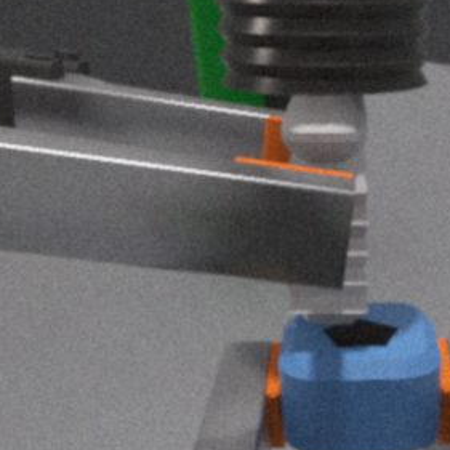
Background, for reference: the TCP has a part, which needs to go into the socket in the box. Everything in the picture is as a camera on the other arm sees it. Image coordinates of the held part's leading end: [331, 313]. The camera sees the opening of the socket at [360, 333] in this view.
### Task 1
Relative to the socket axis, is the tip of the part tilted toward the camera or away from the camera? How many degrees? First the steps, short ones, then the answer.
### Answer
Tip at [331, 313]
30 mm back along its center line: [326, 133]
If it were straight, that would be at [323, 133]
The difference has a component of 0.7 px toward the camera
At about 1.01 px/mm, that's 0.7 / 1.01 = 0.7 mm
Its back end leans asin(0.7 / 30) = 1° that way, so its tip points away from the camera
Answer: Away, 1°
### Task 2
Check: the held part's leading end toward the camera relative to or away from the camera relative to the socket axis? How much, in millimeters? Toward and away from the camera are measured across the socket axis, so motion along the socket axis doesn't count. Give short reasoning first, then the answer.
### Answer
Tip at [331, 313], socket at [360, 333]
Gap along the axis ≈ 0.8 mm
Pushed straight in, it lands at [331, 317]
Its miss has a component of 17.1 px away from the camera
Scale that way ≈ 2.18 px/mm
Offset = 17.1 / 2.18 = 7.8 mm
Answer: Away, 7.8 mm
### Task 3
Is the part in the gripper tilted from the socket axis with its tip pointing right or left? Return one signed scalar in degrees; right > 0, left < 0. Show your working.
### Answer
Tip at [331, 313]
30 mm back along its center line: [326, 133]
If it were straight, that would be at [323, 133]
The difference has a component of 3.6 px right
At about 6.38 px/mm, that's 3.6 / 6.38 = 0.6 mm
Its back end leans asin(0.6 / 30) = 1° that way, so its tip points left
Answer: -1
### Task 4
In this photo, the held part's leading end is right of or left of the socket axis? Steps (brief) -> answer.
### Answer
Tip at [331, 313], socket at [360, 333]
Gap along the axis ≈ 0.8 mm
Pushed straight in, it lands at [331, 317]
Its miss has a component of 29.0 px left
Scale that way ≈ 5.8 px/mm
Offset = 29.0 / 5.8 = 5.0 mm
Answer: Left
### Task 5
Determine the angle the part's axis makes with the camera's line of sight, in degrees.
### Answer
68°
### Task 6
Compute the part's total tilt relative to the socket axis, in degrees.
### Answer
2°
